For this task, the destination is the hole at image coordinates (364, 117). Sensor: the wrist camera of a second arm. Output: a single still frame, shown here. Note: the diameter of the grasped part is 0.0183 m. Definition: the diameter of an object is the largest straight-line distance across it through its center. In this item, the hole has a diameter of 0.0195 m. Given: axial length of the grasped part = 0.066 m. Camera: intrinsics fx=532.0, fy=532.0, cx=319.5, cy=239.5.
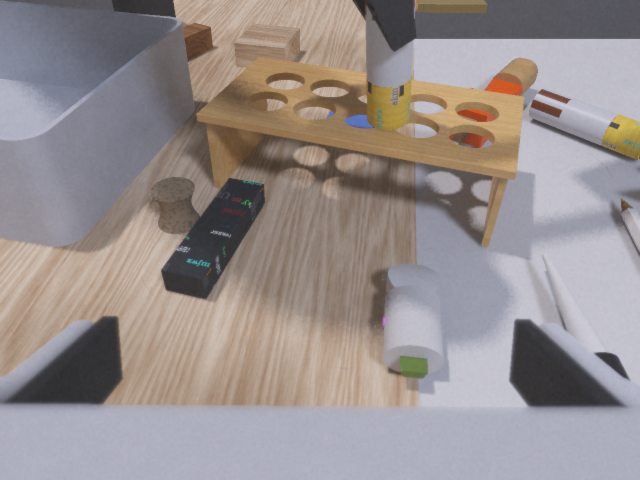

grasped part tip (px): (388, 118)
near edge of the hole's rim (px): (362, 128)
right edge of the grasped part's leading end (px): (409, 118)
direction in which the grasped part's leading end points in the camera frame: [0.08, 0.68, 0.73]
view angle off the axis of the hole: 62°
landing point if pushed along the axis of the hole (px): (387, 120)

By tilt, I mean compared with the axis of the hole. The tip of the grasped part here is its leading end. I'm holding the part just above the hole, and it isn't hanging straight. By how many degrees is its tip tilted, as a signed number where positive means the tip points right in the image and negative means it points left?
5°

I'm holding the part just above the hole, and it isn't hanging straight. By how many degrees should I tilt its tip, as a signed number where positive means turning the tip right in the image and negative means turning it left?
-5°

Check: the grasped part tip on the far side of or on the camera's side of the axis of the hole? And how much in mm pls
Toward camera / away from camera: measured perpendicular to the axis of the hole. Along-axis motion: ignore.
1 mm to the camera's side

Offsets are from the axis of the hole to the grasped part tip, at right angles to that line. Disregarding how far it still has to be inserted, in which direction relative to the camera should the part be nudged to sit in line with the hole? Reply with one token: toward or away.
away

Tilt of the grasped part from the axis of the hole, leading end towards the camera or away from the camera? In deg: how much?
7° away

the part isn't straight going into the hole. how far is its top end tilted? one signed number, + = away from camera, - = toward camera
-7°
